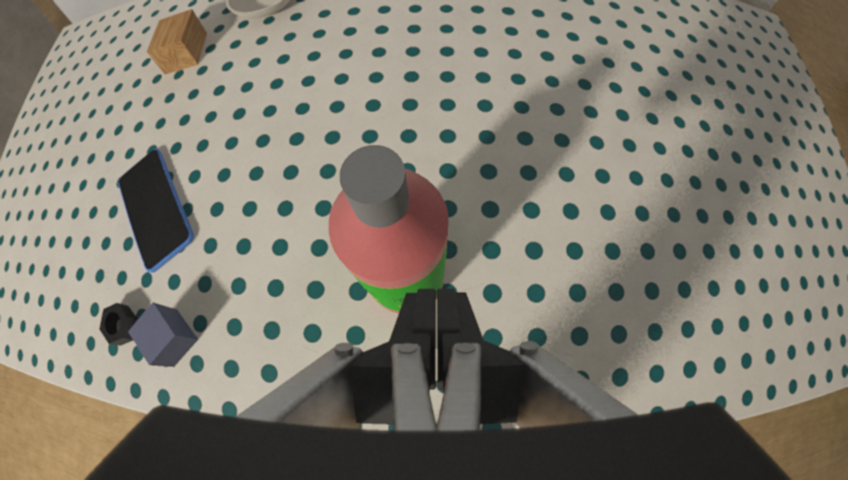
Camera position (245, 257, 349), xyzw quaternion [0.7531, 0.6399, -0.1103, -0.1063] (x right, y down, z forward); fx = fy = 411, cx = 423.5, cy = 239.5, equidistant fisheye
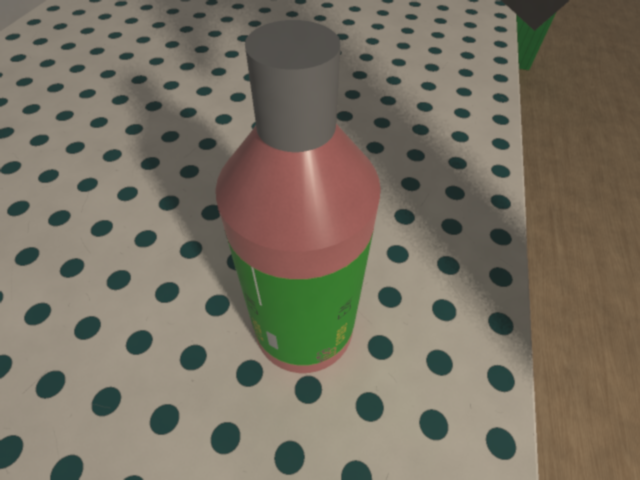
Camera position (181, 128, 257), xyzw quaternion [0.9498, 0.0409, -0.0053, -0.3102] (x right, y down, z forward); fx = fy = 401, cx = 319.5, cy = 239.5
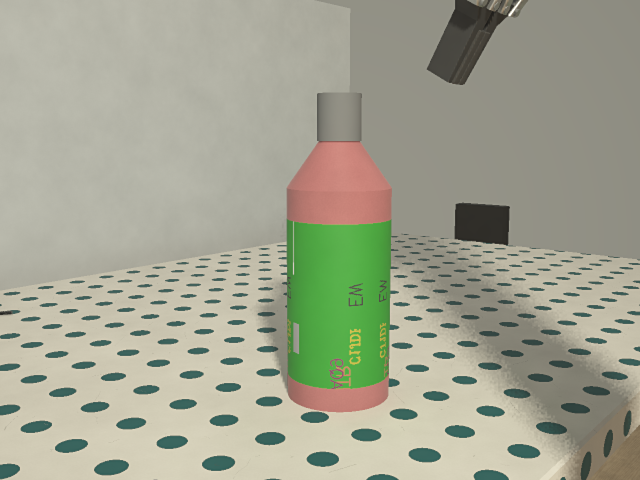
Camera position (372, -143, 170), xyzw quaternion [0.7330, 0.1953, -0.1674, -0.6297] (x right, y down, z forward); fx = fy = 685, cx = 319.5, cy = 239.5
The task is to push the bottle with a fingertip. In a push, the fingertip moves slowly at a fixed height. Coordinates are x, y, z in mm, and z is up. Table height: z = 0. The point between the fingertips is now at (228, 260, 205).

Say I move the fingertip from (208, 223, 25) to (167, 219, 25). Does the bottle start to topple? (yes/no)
no
